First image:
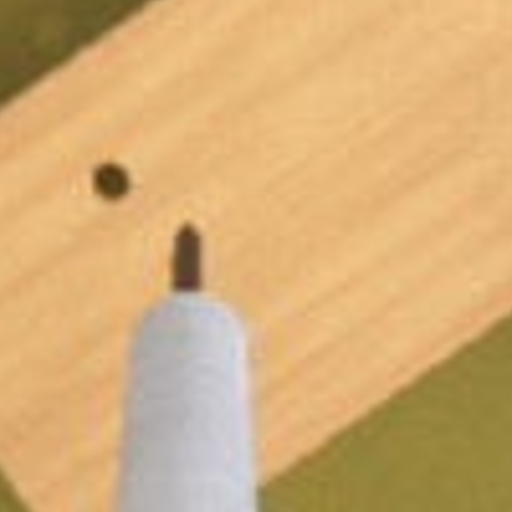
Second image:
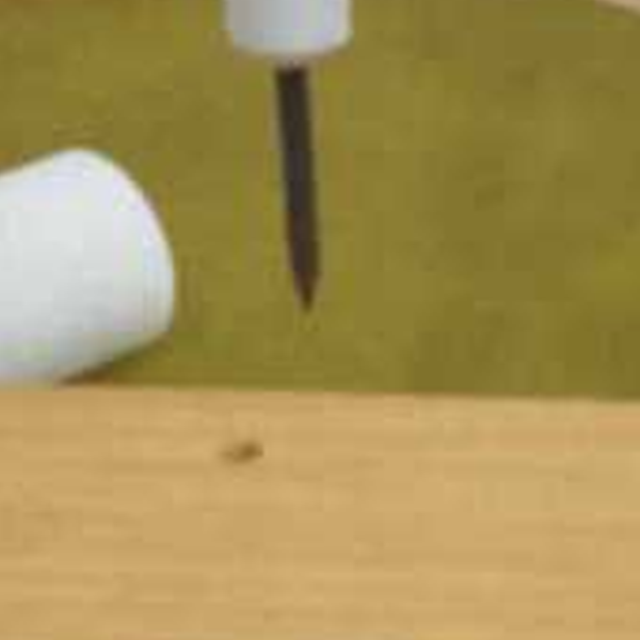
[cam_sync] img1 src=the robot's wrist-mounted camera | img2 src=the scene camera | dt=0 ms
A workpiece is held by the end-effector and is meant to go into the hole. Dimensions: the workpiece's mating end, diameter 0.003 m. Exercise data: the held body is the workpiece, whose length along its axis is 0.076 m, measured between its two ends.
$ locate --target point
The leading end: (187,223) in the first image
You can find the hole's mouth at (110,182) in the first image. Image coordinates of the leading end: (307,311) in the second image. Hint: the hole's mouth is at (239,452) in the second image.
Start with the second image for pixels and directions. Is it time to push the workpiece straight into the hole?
No. Tilt the workpiece's tail end 2° left and 3° farther from the camera, pivoting on its leading end. Move the workpiece 8.2 mm left and 6.6 mm farther from the camera. Then guide it straight in.
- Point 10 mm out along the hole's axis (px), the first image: (99,218)
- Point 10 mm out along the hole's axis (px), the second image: (227,361)
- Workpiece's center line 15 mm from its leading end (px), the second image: (297,163)
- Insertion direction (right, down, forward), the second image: [0.01, 0.83, 0.56]
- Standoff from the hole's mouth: 17.3 mm
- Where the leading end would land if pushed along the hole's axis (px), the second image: (326,473)
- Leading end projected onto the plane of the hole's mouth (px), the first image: (198,161)
